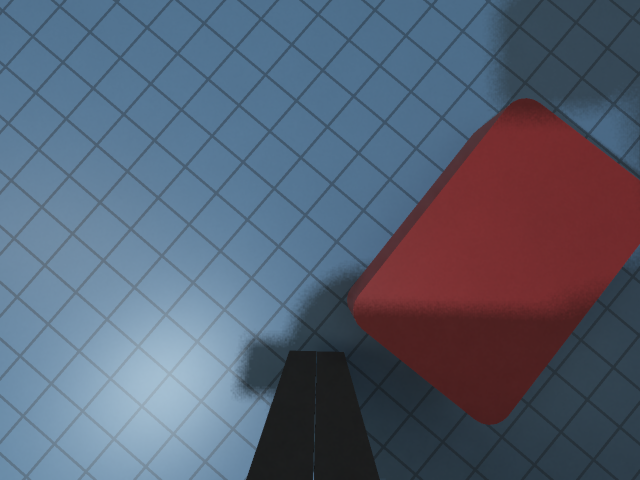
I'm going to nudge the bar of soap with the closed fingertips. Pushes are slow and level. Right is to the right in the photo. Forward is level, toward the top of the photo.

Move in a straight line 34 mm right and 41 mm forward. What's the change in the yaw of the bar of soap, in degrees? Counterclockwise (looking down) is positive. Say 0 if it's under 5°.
-26
